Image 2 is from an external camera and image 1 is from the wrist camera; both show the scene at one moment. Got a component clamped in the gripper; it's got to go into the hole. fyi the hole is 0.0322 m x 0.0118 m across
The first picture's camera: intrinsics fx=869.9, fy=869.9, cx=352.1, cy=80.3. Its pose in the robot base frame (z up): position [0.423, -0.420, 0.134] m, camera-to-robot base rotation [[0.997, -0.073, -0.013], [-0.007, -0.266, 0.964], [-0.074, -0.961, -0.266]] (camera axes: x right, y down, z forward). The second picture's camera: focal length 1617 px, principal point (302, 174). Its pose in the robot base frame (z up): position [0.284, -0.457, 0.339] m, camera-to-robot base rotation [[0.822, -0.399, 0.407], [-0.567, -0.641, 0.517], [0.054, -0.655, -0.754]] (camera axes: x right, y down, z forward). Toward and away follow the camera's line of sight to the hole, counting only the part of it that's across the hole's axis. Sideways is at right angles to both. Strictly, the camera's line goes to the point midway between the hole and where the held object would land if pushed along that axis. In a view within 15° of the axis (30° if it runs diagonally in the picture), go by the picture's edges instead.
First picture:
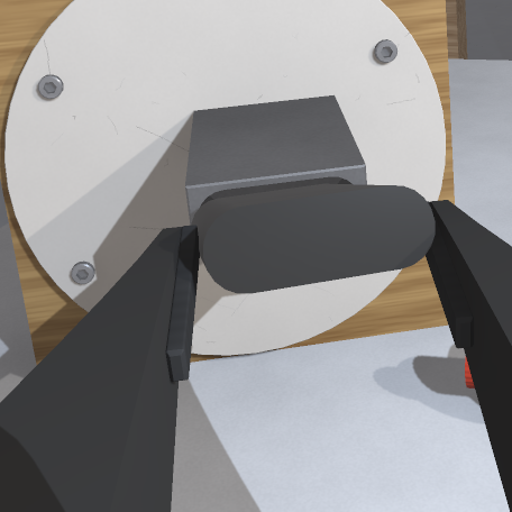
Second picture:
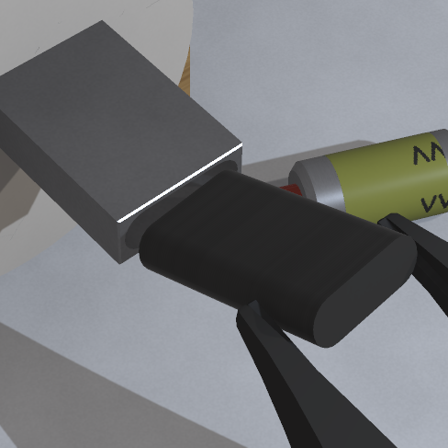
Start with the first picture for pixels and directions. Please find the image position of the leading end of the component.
(275, 220)
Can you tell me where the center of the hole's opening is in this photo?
(280, 211)
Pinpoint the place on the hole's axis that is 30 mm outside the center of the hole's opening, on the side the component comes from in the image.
(291, 284)
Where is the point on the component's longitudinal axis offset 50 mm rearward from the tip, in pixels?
(321, 237)
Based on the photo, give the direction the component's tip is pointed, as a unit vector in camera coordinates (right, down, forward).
[-0.21, 0.11, 0.97]
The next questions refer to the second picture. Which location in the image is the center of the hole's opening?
(182, 204)
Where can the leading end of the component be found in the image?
(191, 219)
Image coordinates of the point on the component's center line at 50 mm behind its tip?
(363, 289)
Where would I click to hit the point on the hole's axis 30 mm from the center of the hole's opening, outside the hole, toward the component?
(273, 288)
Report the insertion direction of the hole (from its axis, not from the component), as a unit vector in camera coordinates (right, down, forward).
[-0.67, -0.58, 0.46]
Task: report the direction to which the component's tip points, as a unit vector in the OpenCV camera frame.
[-0.72, -0.26, 0.64]
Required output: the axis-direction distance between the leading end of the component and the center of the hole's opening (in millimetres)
5 mm
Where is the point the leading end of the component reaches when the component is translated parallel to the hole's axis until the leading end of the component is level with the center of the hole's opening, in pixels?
(178, 206)
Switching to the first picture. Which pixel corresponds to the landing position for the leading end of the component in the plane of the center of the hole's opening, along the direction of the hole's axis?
(273, 210)
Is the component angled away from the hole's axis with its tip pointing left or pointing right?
left
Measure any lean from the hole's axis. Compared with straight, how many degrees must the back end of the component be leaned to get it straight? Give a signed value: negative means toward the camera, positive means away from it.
+20°
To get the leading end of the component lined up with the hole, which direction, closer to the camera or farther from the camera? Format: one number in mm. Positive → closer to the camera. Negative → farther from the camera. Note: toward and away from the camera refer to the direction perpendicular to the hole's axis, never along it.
0
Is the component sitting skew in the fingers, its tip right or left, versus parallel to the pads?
left
